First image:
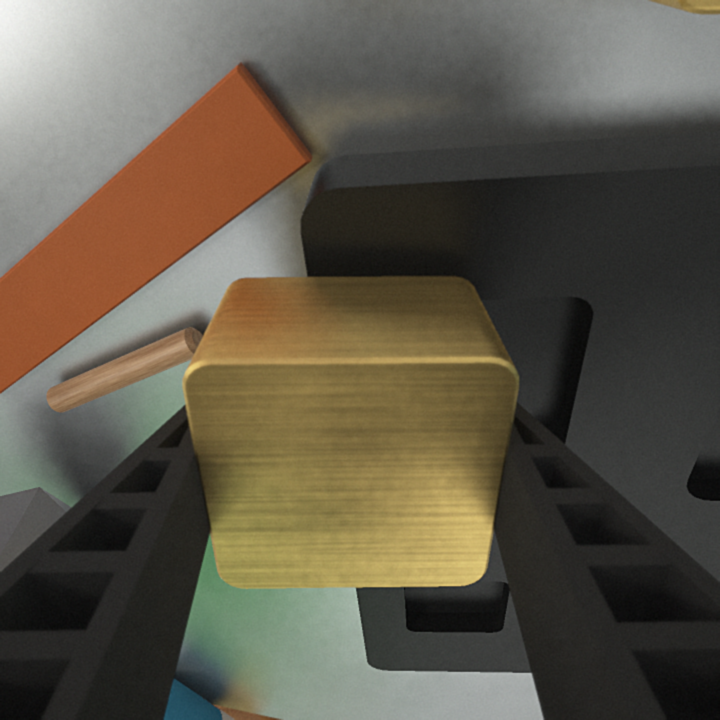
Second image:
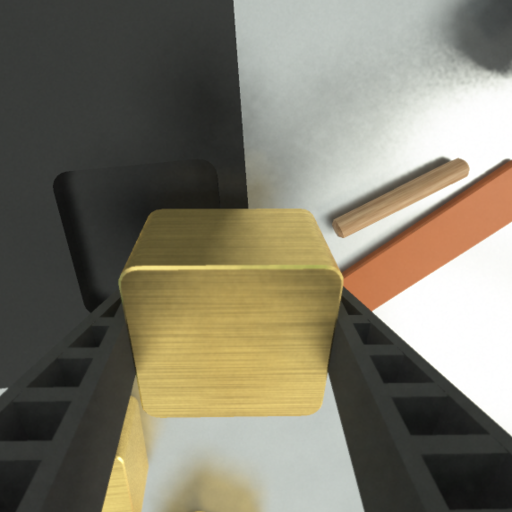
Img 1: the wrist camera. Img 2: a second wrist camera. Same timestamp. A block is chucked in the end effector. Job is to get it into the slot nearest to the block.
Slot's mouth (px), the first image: (468, 391)
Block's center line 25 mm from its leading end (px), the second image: (232, 341)
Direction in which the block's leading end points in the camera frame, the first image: [-0.02, -0.50, 0.87]
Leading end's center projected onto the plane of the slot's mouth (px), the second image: (229, 267)
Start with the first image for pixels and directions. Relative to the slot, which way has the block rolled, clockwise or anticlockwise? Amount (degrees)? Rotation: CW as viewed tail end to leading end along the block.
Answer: Clockwise, 4°
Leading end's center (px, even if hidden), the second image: (231, 279)
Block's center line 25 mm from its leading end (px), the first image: (352, 474)
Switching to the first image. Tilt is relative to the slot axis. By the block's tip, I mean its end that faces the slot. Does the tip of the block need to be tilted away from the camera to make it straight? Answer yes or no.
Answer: no
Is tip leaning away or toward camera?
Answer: away
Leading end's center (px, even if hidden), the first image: (351, 384)
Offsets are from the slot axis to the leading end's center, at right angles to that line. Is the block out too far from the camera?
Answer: No
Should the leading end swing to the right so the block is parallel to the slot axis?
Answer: Yes
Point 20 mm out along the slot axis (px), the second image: (135, 270)
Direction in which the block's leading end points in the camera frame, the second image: [-0.02, -0.50, 0.87]
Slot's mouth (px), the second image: (147, 243)
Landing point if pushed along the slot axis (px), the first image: (354, 355)
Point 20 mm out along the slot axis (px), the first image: (480, 464)
